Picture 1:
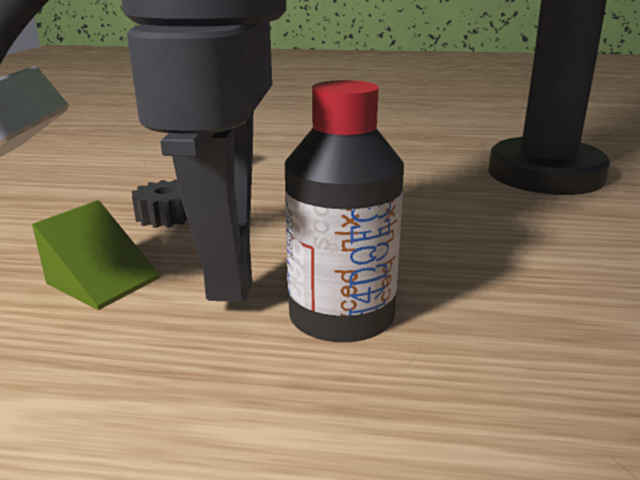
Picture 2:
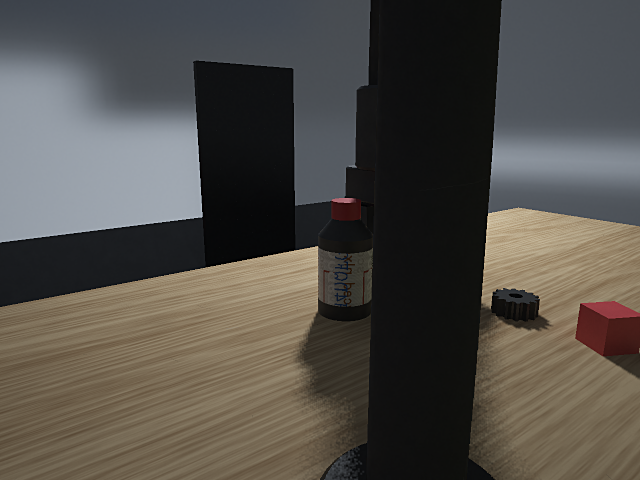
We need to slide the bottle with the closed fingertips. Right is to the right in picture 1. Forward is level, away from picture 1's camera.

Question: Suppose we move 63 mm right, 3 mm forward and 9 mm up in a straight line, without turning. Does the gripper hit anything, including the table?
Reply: Yes.
